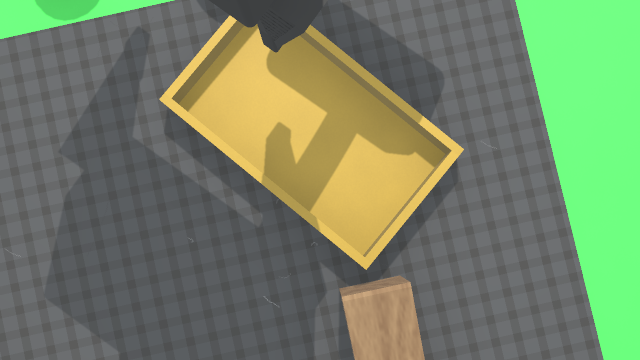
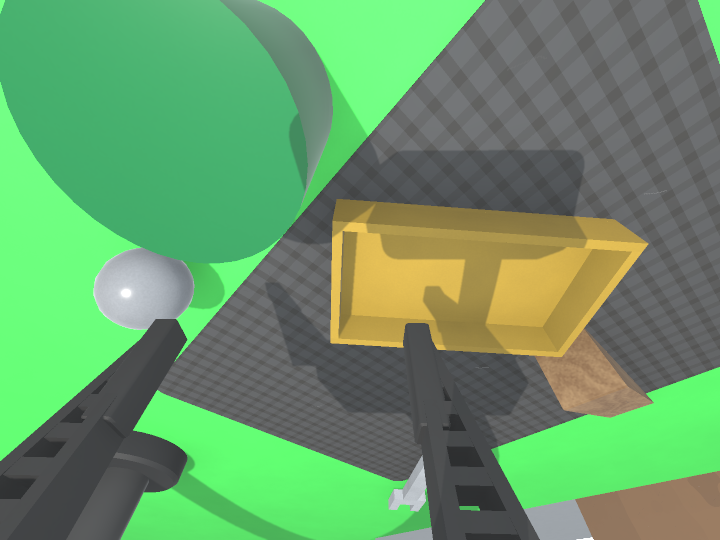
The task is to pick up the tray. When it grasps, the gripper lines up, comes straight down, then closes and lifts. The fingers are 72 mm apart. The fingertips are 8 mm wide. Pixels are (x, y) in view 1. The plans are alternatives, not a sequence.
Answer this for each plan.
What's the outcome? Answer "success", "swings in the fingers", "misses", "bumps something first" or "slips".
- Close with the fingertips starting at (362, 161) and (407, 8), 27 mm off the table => misses
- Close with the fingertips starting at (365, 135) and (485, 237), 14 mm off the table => success
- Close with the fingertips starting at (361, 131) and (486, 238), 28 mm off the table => misses
